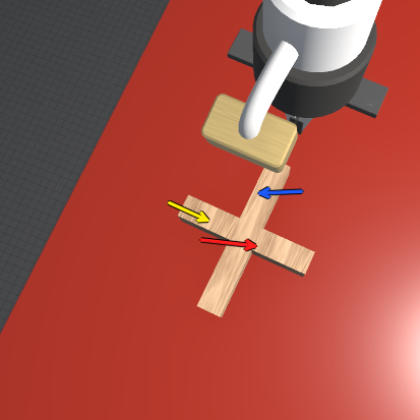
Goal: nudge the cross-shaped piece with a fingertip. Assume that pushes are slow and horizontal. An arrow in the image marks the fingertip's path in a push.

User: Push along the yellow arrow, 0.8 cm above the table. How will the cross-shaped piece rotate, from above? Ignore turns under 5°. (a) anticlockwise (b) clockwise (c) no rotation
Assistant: c
